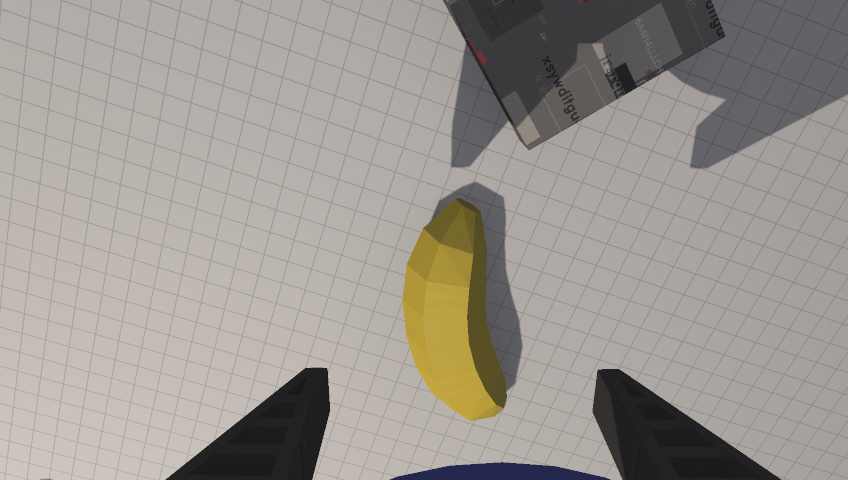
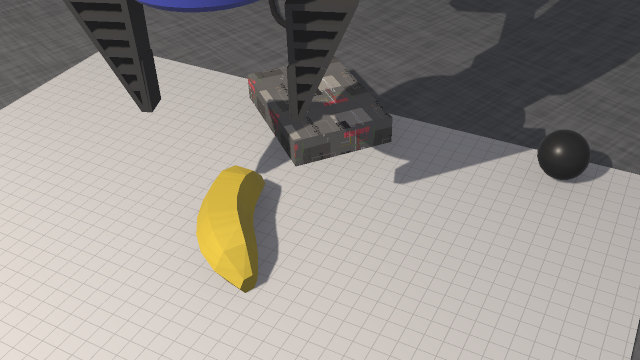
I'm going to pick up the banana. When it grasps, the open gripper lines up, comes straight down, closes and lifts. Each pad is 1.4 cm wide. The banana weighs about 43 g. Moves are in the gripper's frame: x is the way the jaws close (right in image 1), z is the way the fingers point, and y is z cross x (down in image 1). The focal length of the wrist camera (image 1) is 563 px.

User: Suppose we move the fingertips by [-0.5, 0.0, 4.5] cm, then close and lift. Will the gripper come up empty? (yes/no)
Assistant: yes
